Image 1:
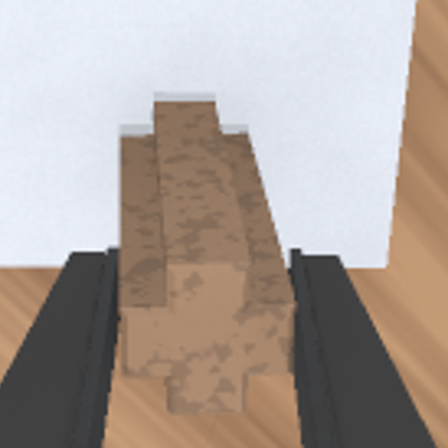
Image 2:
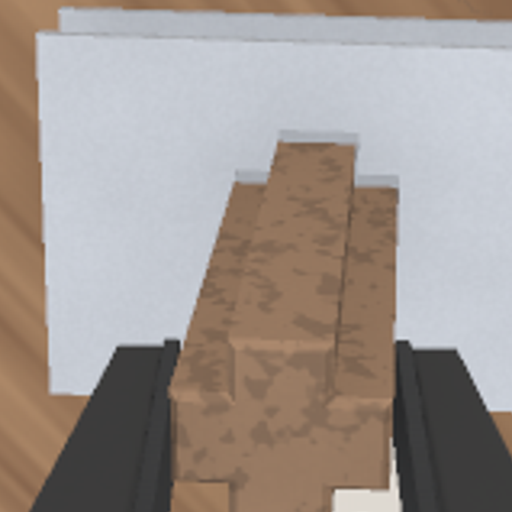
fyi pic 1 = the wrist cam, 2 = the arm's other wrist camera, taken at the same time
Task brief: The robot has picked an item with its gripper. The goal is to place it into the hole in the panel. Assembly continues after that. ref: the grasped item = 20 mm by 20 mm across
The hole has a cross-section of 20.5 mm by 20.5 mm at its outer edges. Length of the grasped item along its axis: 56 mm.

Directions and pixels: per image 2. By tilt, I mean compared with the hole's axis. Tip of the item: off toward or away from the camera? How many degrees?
Toward, 2.5°
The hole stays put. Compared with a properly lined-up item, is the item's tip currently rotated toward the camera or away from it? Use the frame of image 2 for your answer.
The tip is rotated 2.5° toward the camera.
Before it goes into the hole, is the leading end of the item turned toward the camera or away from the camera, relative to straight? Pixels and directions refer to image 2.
toward
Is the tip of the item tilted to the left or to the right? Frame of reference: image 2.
The tip is tilted to the right.
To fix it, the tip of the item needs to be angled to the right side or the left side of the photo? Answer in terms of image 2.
It needs to be angled to the left side.
